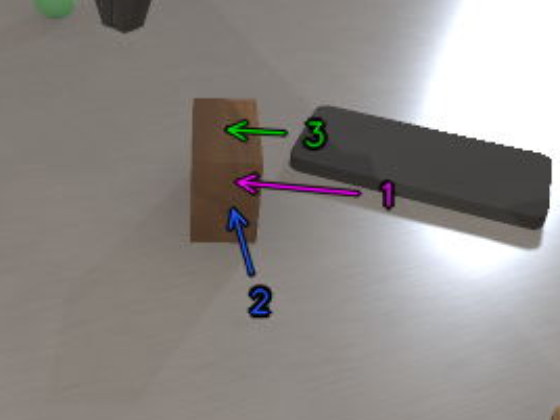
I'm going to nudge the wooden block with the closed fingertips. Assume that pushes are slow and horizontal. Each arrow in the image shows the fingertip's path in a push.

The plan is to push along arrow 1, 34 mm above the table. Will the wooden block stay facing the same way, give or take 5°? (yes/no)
no
